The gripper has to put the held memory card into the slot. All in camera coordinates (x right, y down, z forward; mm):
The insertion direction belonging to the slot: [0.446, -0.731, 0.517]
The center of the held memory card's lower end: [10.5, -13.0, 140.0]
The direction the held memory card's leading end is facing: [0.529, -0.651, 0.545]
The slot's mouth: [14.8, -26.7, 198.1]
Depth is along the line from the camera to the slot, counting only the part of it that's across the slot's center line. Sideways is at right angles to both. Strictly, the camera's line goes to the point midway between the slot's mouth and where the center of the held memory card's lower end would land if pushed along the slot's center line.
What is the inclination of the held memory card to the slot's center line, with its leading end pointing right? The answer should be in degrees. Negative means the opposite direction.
+7
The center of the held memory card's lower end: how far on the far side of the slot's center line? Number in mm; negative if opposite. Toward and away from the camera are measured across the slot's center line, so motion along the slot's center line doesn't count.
-43
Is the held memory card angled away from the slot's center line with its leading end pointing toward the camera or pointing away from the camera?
away
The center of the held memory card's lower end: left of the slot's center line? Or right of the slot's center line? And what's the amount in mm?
right, 4 mm
